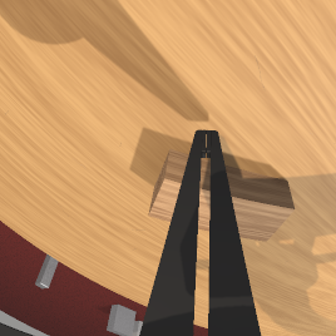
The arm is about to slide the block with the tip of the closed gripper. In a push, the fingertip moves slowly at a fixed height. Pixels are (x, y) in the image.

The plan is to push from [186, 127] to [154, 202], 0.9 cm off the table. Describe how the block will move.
It slides, and turns counterclockwise by about 40° (seen from above).
